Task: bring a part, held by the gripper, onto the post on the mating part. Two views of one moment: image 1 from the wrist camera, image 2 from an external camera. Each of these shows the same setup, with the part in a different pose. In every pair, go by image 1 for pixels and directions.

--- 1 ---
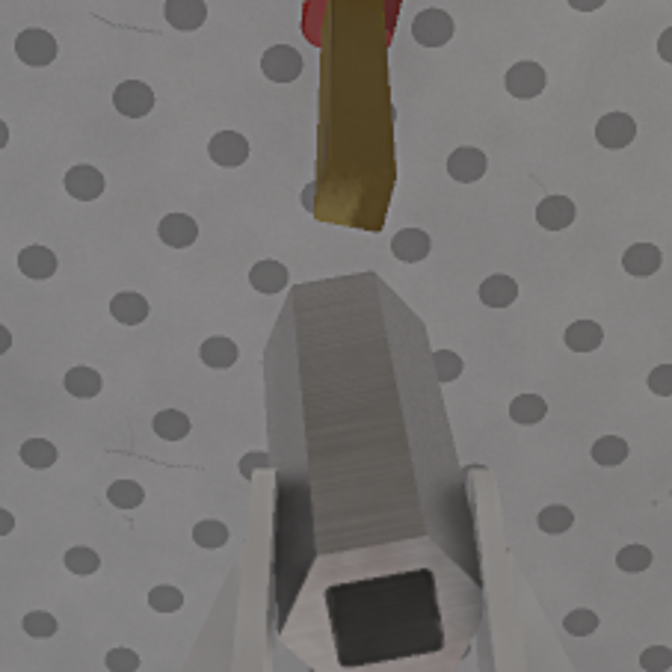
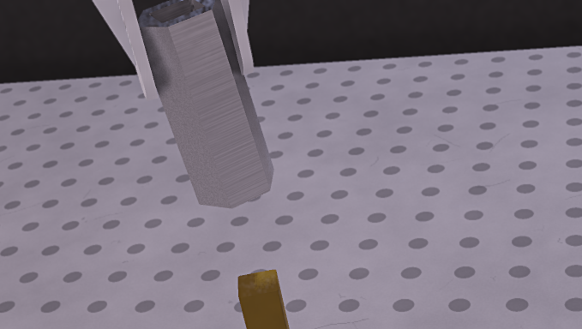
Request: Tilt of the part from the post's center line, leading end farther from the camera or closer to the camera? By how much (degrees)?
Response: 1 deg closer
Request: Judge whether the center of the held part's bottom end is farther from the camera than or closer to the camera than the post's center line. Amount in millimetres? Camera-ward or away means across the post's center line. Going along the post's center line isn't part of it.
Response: 7 mm farther
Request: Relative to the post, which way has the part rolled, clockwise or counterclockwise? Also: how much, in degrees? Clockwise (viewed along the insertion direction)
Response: 22 deg counterclockwise

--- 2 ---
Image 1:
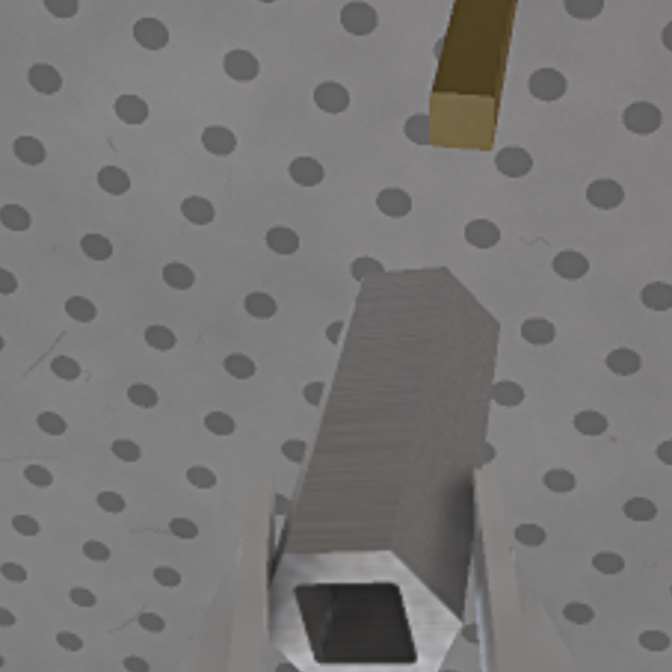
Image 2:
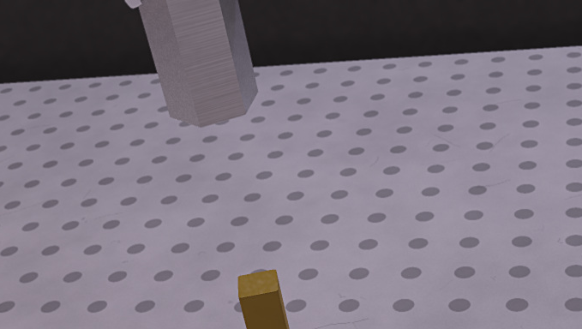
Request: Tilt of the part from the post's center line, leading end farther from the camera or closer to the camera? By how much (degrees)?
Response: 4 deg farther
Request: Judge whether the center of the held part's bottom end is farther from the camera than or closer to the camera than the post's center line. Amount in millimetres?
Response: 0 mm
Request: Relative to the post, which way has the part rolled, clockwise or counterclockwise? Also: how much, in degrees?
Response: 12 deg counterclockwise

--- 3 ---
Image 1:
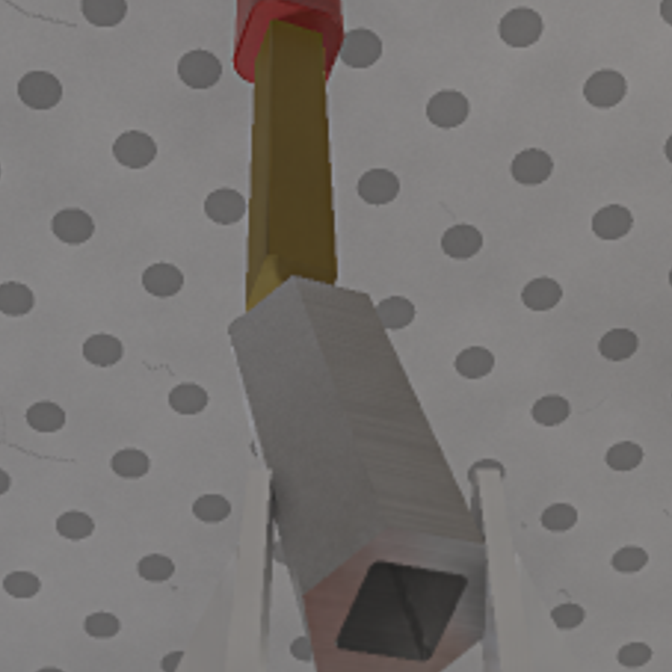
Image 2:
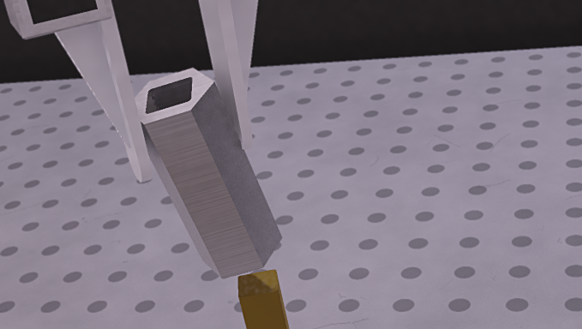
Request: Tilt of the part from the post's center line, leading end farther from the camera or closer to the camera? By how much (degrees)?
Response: 4 deg farther
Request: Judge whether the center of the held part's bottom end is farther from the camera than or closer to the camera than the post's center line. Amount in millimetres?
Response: 0 mm
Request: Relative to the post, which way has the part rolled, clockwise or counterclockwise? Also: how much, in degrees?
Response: 3 deg clockwise
